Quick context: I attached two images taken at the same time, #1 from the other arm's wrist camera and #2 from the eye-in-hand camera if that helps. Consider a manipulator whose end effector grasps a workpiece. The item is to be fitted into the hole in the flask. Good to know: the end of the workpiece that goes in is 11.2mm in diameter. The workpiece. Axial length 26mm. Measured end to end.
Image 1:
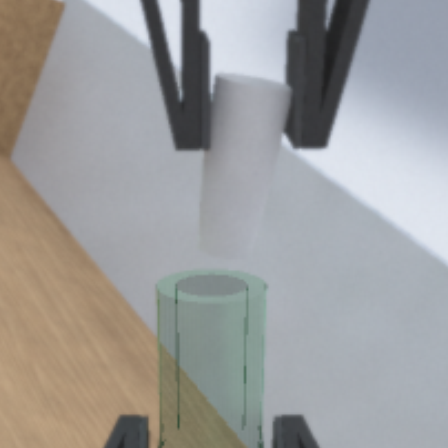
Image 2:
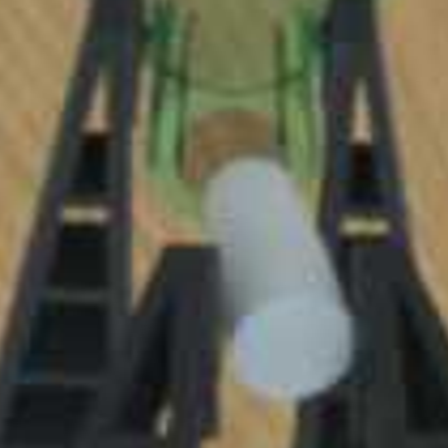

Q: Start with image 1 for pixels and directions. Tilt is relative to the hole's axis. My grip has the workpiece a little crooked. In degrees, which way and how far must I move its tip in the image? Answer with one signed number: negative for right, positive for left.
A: -9.5°
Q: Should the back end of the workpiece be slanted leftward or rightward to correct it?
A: It should be slanted leftward.
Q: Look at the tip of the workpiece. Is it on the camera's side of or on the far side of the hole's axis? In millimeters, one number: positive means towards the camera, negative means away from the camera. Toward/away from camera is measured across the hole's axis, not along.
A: 0.7
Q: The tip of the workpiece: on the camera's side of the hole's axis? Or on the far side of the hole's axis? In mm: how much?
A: 0.7 mm to the camera's side
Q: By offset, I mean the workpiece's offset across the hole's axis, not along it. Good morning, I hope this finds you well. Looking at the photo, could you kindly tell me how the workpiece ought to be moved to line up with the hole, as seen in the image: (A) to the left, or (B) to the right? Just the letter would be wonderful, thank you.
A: A
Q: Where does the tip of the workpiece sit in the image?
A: [223, 251]
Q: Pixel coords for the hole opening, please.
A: [211, 285]
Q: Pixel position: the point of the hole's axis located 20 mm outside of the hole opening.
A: [212, 160]
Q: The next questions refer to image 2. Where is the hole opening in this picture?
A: [231, 157]
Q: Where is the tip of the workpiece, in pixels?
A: [248, 194]
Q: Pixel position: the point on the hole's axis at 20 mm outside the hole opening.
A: [228, 265]
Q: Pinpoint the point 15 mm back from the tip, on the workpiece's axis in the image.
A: [273, 278]
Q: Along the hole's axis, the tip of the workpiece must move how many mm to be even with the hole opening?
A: 5.9 mm
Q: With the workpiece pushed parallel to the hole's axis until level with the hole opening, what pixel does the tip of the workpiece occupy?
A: [248, 164]
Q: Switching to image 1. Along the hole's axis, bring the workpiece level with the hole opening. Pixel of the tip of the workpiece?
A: [223, 286]
